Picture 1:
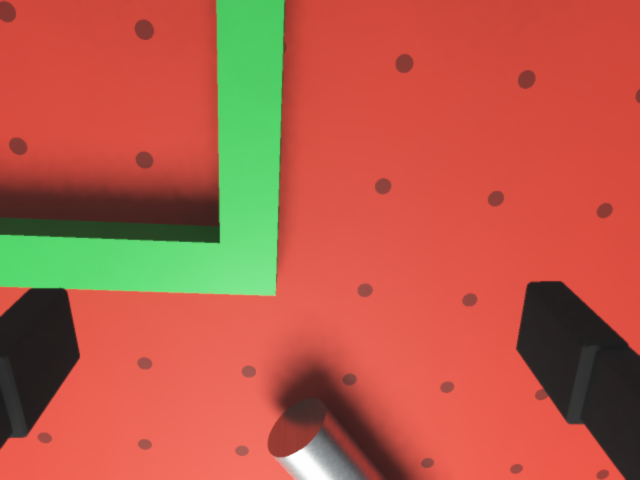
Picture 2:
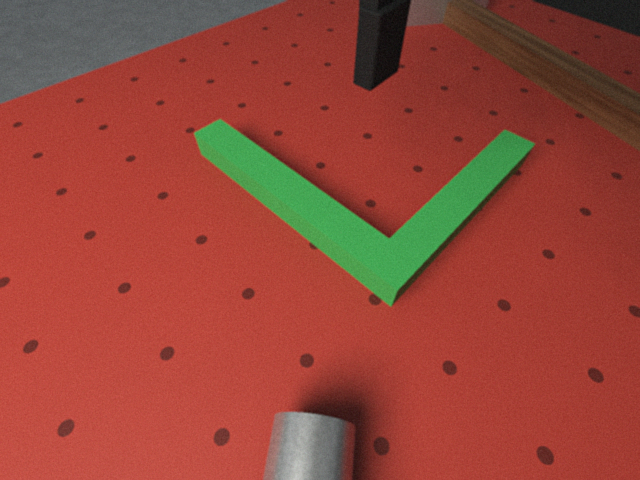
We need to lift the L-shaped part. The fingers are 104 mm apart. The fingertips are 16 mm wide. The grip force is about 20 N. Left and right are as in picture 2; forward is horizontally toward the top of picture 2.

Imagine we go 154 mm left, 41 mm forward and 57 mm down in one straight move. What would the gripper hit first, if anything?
Nothing
